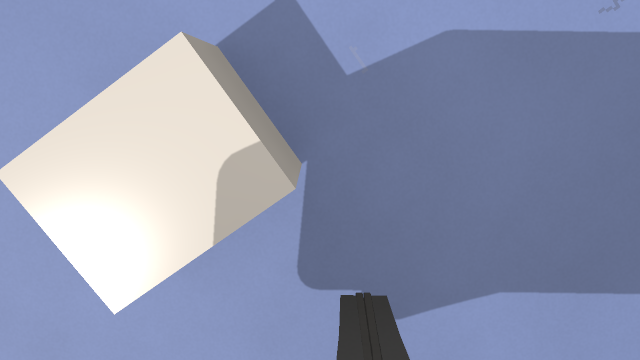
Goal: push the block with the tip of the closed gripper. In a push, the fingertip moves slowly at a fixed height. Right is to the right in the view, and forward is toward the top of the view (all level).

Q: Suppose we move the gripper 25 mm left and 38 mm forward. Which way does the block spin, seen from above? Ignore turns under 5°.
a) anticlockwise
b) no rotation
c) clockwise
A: a
